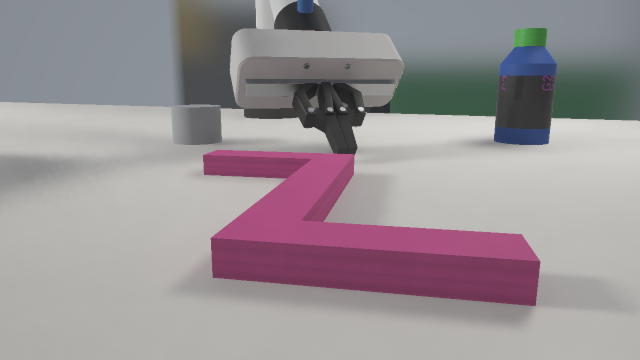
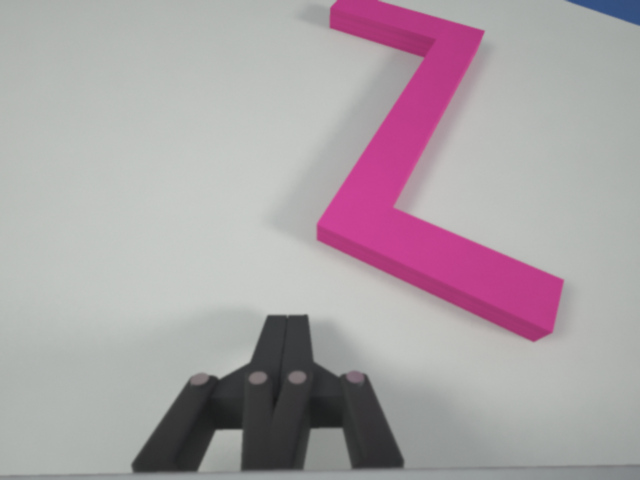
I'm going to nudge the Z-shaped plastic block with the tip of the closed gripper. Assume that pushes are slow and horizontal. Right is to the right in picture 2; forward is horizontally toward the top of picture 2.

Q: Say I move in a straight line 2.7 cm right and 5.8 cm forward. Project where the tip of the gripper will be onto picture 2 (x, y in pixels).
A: [355, 197]

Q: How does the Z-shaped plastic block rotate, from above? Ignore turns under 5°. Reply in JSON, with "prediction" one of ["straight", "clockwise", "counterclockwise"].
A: {"prediction": "straight"}
